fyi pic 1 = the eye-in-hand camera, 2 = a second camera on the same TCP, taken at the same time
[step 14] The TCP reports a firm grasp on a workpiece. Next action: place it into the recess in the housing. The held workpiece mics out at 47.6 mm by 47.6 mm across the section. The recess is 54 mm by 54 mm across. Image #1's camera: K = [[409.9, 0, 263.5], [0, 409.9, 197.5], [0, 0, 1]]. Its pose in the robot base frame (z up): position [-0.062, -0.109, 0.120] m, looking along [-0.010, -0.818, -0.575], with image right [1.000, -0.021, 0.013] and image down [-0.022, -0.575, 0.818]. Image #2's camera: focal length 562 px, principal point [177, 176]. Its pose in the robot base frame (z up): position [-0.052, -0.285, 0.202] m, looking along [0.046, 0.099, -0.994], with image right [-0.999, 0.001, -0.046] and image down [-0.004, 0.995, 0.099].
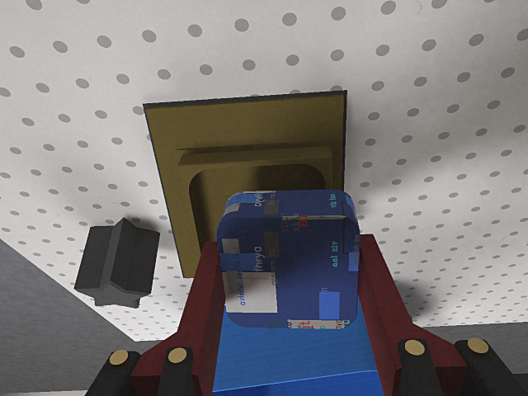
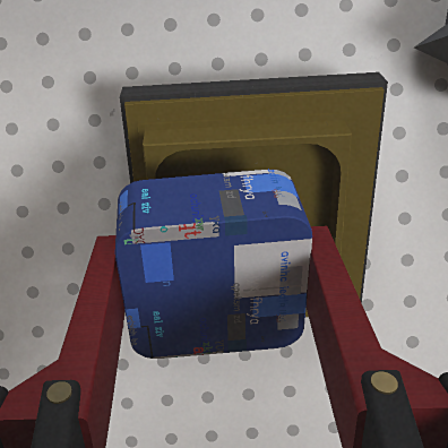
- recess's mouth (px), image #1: [260, 224]
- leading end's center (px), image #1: [290, 245]
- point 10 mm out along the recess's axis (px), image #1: [259, 239]
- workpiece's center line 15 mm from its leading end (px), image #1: [289, 267]
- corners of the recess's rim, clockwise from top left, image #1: [184, 170], [326, 162], [325, 271], [205, 276]
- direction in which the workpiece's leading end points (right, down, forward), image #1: [0.09, -0.44, 0.89]
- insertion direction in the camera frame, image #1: [0.02, -0.52, 0.85]
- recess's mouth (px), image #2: [247, 226]
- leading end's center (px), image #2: [208, 242]
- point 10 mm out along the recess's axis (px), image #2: [250, 245]
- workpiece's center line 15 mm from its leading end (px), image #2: [213, 280]
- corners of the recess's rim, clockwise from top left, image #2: [150, 151], [343, 141], [331, 291], [165, 297]
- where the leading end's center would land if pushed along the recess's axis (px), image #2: [207, 220]
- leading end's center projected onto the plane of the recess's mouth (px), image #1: [289, 228]

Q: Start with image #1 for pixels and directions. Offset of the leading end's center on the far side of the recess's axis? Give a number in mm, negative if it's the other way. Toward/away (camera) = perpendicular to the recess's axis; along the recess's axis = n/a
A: 2.0

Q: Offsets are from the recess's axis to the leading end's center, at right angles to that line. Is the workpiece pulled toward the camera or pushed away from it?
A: pushed

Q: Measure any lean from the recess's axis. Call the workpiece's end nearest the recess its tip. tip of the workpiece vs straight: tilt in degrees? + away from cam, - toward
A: +5°

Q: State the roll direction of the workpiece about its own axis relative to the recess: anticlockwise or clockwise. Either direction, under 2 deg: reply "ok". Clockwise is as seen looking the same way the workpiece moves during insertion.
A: ok

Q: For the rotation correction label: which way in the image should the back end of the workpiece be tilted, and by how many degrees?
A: Right, 4°

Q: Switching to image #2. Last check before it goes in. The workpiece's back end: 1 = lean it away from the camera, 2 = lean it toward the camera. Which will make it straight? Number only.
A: 2

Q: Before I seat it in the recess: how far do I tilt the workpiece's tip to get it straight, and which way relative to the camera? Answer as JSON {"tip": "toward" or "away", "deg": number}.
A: {"tip": "away", "deg": 6}
